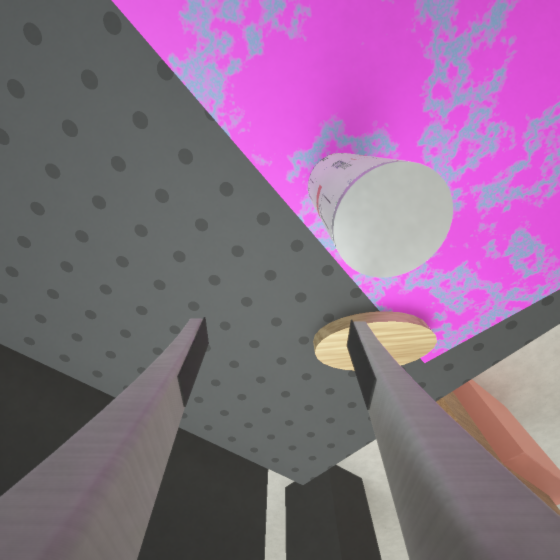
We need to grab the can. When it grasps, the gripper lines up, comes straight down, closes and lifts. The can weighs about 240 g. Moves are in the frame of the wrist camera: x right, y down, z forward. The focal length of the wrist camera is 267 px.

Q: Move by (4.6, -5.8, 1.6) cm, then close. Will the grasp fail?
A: No.

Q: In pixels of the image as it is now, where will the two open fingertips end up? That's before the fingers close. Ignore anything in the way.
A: (299, 219) and (424, 222)

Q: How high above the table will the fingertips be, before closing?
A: 10.8 cm

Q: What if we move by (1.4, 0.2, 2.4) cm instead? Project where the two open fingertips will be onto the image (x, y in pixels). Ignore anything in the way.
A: (243, 326) and (362, 328)

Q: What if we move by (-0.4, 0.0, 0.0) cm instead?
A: (198, 330) and (339, 332)

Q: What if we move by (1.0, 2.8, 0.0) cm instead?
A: (227, 388) and (368, 390)

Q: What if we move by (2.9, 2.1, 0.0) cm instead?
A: (266, 373) and (407, 376)
